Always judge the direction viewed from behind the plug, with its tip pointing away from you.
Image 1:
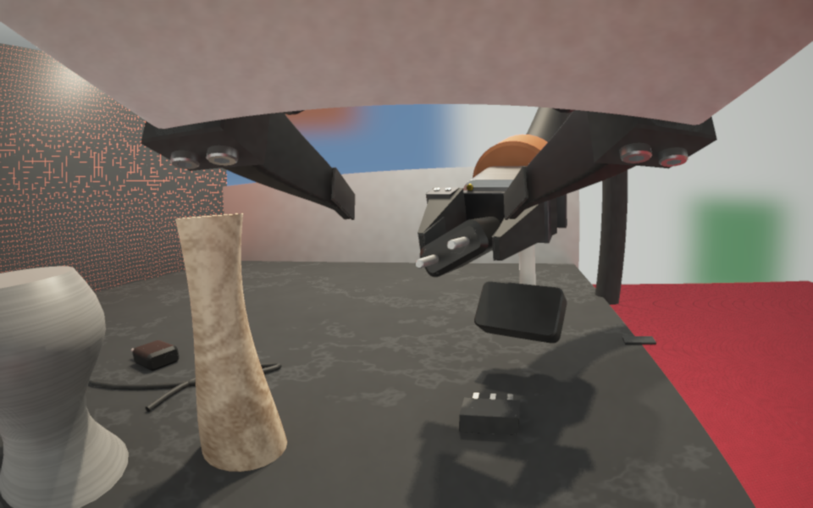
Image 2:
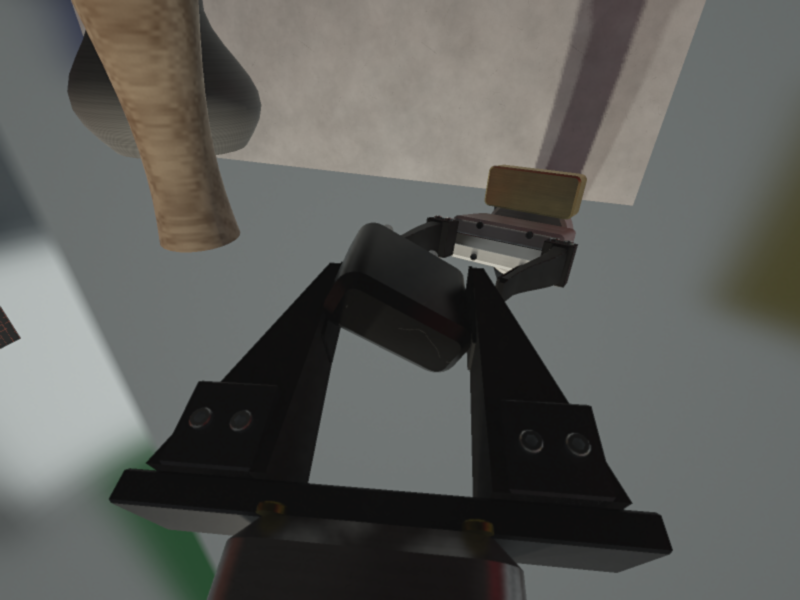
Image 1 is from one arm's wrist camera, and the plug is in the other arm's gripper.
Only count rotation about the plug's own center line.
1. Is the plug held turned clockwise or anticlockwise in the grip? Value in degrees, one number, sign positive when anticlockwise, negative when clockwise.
-31
